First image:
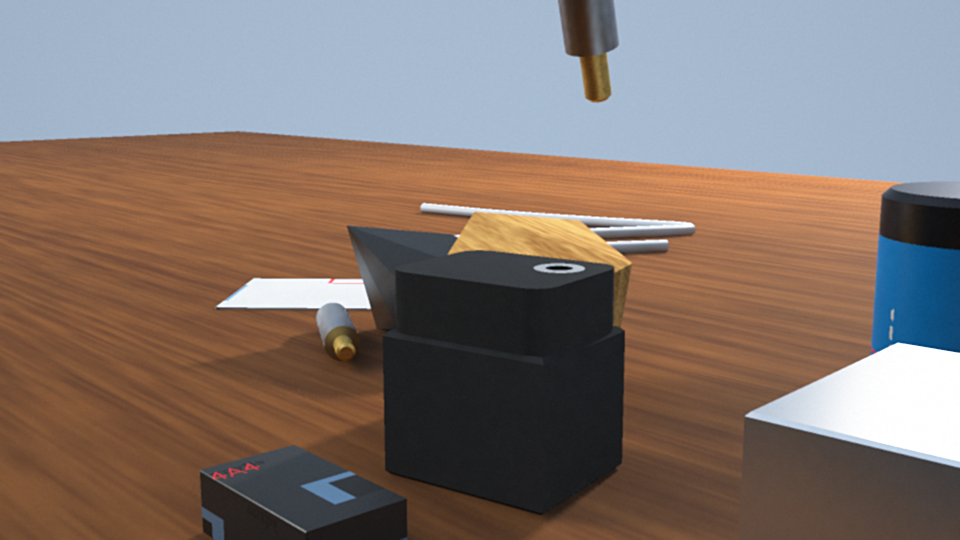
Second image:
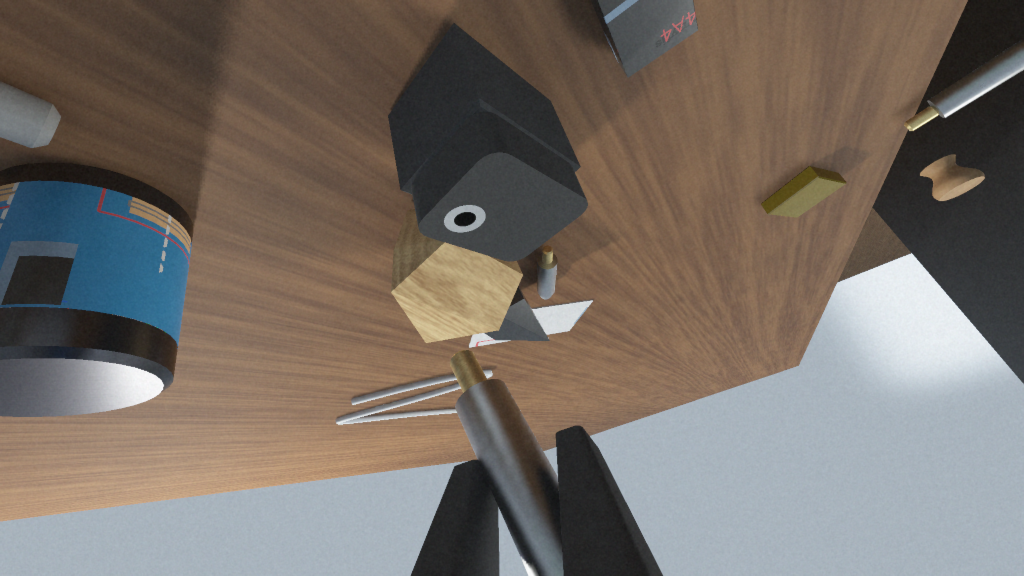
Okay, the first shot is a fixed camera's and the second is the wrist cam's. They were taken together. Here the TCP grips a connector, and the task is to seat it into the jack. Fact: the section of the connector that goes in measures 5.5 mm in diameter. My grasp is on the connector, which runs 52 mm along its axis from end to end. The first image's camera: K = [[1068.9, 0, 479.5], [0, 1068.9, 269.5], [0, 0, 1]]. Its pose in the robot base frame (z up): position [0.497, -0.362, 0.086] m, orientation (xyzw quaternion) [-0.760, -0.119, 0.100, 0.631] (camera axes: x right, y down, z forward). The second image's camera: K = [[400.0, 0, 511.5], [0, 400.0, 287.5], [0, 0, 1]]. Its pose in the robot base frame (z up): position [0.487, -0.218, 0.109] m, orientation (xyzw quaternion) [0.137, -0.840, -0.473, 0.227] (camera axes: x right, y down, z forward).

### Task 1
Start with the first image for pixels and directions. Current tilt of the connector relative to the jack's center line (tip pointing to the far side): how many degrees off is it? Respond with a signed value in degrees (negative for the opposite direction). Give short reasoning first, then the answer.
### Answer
If it were straight, the connector would be seen about 89° from end-on
It's seen about 70° from end-on
Its tail end leans 89 - 70 = 19° to the near side, so its tip points to the far side
So: +19
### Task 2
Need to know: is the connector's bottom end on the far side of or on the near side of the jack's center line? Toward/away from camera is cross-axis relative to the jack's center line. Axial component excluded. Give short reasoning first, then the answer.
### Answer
The first image: tip at [598, 98], jack at [559, 268]
The second image: tip at [460, 356], jack at [465, 219]
Let g be the gap along the axis, d the offset away from the first image's camera, and s the offset to the right in the first image
s ≈ 7.6 mm
In the first image it looks 34.8 mm out along the axis: 0.98 g + 0.18 d = 34.8
In the second image it looks 27.8 mm out along the axis: 0.79 g + 0.58 d - 0.19 s = 27.8
Solving: g = 35.0 mm, d = 2.7 mm
So: Far side
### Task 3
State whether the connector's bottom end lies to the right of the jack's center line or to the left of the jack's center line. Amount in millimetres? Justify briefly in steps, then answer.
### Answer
Tip at [598, 98], jack at [559, 268]
Gap along the axis ≈ 34.9 mm
Pushed straight in, it lands at [595, 266]
Its miss has a component of 36.5 px right
Scale that way ≈ 4.78 px/mm
Offset = 36.5 / 4.78 = 7.6 mm
So: Right, 7.6 mm
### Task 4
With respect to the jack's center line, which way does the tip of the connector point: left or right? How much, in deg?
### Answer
Right, 8°
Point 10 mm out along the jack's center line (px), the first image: [559, 220]
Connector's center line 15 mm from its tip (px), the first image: [589, 27]
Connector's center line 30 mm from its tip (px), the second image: [527, 488]
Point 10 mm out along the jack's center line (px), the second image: [473, 251]
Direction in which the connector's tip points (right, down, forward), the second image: [-0.45, -0.63, 0.64]
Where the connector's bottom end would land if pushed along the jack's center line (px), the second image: [433, 227]
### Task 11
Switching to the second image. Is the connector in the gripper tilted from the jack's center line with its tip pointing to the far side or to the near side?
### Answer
Far side
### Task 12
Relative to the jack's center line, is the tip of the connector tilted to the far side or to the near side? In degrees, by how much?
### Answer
Far side, 16°
